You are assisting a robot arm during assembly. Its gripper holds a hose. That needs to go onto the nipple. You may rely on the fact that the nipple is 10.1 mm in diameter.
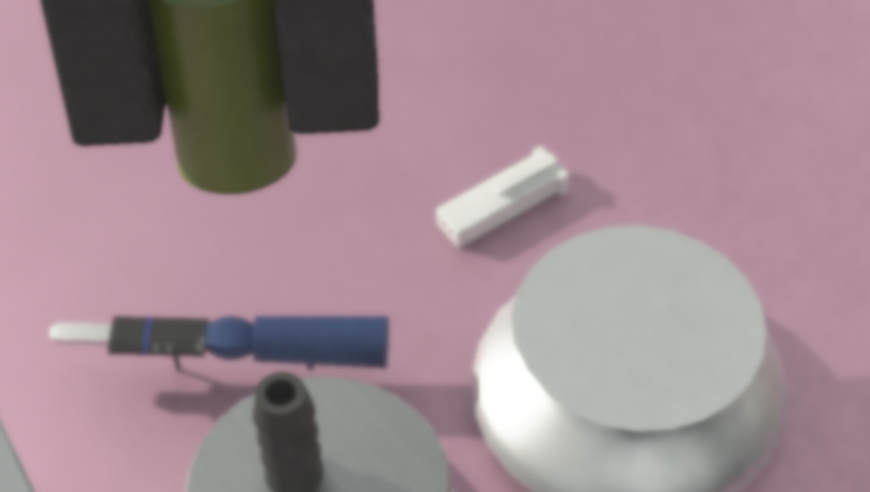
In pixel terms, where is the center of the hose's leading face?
[237, 159]

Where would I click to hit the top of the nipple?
[280, 392]

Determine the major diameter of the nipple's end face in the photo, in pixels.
51 px

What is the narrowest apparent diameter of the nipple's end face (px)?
42 px

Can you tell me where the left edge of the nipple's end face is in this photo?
[255, 396]

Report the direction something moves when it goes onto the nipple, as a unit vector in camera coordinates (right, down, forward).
[0.05, 0.56, 0.83]

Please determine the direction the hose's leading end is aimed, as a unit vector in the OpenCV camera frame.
[0.06, 0.72, 0.69]

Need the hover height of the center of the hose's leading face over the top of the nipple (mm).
60 mm

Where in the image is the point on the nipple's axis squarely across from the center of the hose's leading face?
[235, 129]

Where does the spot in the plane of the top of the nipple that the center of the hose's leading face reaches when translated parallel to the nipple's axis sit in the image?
[282, 419]

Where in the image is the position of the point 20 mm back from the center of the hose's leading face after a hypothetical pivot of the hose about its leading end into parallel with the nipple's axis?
[217, 41]

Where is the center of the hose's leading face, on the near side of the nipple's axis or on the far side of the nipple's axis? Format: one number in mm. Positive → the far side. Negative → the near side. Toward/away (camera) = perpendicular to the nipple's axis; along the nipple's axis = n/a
-5

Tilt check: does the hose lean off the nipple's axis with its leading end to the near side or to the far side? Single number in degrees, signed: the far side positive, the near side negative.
-11.9

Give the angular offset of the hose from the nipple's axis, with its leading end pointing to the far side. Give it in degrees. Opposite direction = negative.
-11.9
